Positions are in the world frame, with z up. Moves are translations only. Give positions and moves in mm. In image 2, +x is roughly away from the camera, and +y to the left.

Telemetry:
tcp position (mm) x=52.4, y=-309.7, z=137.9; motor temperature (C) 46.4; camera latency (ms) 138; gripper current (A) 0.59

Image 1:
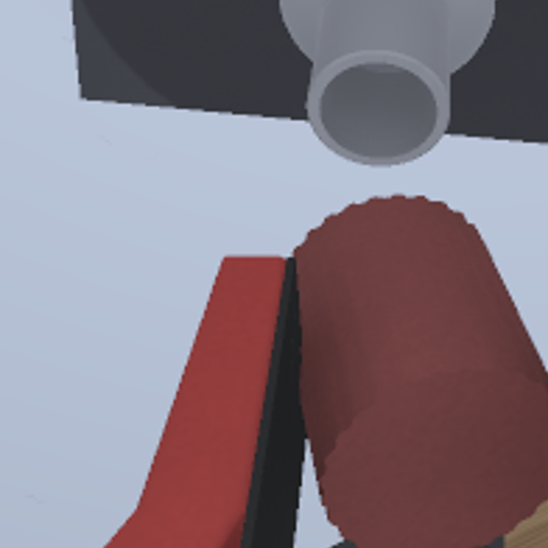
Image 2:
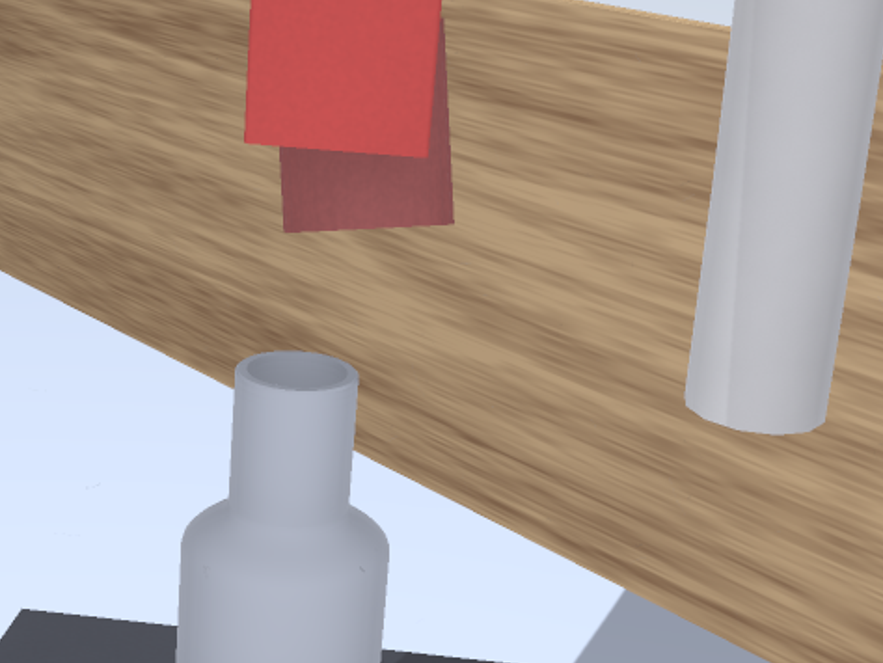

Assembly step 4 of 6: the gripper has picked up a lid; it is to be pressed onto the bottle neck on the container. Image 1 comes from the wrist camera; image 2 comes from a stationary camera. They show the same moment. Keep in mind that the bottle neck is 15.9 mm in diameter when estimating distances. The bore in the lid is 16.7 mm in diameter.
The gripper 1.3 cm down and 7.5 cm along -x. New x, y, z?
x=-22.6, y=-309.7, z=124.9
